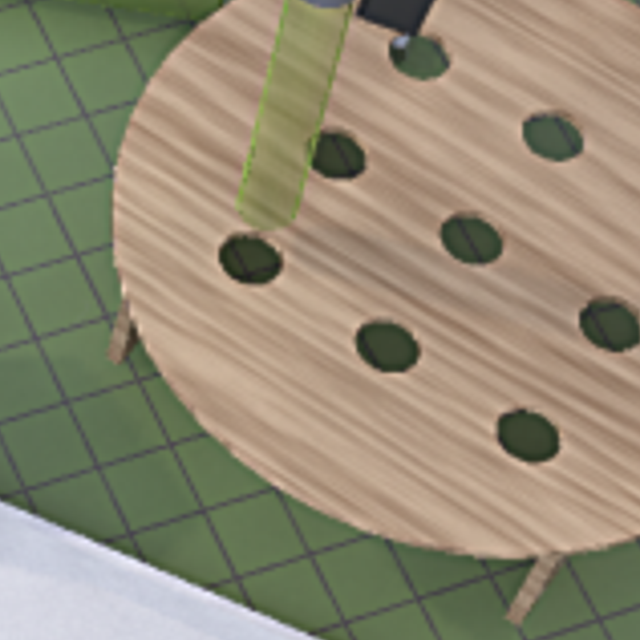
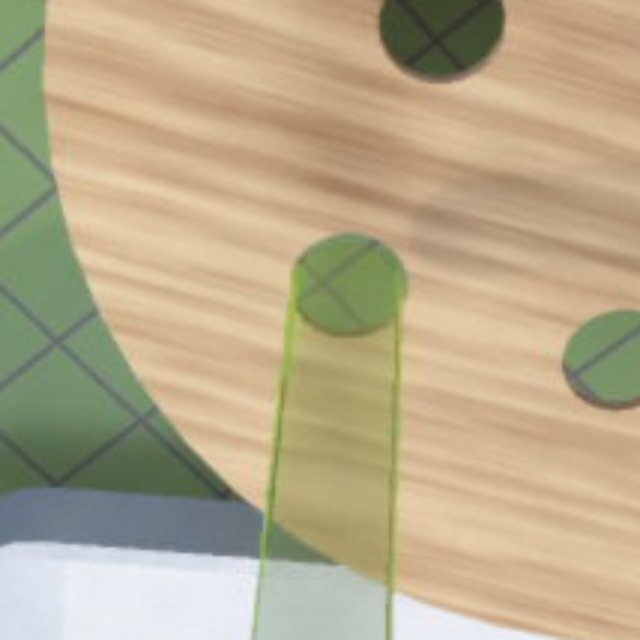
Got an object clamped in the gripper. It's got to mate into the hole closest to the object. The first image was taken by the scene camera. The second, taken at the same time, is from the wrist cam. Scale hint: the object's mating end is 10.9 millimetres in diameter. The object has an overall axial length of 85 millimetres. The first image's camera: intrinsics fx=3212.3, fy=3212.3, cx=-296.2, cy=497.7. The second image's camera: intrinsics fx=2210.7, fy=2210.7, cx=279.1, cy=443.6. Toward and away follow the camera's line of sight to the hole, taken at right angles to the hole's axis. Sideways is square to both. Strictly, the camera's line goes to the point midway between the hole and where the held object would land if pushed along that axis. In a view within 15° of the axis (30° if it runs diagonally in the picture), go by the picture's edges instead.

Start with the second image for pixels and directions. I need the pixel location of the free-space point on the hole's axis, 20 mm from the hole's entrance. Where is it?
[349, 389]
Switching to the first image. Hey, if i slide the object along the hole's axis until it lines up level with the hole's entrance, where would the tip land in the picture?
[257, 235]
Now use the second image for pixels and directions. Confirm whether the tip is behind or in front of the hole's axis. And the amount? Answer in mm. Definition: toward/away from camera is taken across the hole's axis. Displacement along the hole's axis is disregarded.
in front, 5.0 mm
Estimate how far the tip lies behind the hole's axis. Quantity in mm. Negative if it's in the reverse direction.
-5.0
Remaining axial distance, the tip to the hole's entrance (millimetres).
9.1 mm
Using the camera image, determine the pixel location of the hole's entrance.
[348, 286]
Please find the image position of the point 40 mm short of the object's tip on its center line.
[328, 544]
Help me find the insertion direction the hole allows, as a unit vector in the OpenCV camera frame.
[0.02, -0.54, 0.84]
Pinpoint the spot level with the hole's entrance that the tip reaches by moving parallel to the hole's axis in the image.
[345, 242]
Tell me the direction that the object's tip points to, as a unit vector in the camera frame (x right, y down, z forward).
[0.06, -0.58, 0.81]
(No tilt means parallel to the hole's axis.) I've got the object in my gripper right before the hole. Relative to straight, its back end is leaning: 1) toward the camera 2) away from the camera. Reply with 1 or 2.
2
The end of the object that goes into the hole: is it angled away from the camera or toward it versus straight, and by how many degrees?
Toward the camera, 3.2°
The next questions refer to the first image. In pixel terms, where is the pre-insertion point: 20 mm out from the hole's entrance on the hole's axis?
[272, 195]
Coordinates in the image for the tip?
[266, 207]
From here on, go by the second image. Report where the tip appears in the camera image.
[346, 286]
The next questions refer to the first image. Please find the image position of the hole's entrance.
[251, 257]
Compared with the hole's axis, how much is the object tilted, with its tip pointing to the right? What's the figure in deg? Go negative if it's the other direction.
2.3
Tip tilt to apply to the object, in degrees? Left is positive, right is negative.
+2.3°
